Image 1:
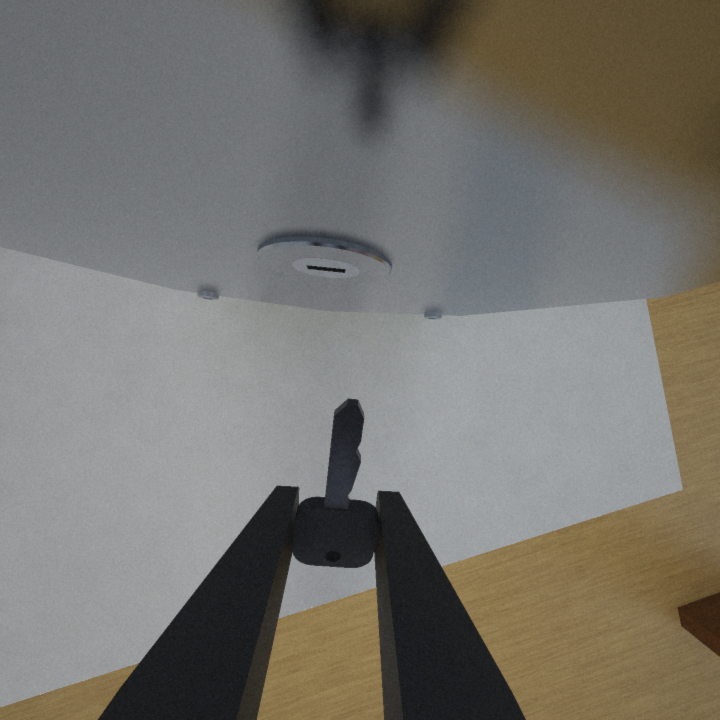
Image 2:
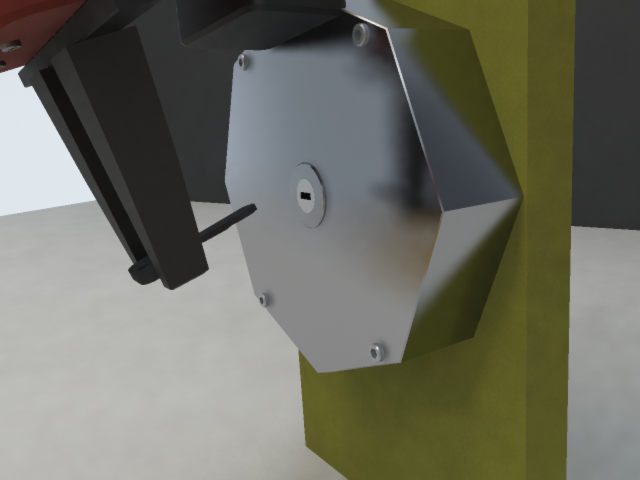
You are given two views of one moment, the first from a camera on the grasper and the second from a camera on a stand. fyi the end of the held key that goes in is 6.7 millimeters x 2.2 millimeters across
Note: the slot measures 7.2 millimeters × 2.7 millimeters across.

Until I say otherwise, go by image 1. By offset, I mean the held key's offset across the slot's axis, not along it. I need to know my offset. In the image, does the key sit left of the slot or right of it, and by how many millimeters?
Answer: Right of it, 7 mm
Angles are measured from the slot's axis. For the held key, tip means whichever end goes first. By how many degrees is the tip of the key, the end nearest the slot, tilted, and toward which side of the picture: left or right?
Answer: 1.5° to the right
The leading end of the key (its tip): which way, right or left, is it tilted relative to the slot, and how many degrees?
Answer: Right, 1.5°
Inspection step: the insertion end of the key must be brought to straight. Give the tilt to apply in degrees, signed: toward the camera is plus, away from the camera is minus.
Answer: -21.2°
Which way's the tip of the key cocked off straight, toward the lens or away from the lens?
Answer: Toward
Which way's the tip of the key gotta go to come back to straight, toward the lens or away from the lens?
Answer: Away
